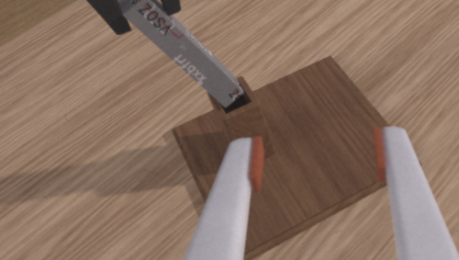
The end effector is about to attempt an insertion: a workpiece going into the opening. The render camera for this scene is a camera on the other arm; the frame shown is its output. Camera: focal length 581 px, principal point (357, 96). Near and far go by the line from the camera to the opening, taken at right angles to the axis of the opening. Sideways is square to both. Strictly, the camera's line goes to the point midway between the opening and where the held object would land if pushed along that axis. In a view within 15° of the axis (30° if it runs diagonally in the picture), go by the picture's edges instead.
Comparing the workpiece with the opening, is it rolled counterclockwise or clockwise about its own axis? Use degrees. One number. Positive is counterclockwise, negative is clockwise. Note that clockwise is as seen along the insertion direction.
-1
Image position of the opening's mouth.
(232, 96)
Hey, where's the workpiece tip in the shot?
(230, 91)
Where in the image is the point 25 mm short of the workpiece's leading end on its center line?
(198, 61)
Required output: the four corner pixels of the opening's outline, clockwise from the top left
(213, 92), (238, 80), (252, 101), (225, 114)
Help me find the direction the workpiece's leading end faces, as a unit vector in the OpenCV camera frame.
[0.44, 0.55, 0.71]
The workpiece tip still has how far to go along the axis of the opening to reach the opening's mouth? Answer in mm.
4 mm
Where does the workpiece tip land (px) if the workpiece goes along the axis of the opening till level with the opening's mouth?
(232, 97)
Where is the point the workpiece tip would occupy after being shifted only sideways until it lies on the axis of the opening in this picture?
(230, 91)
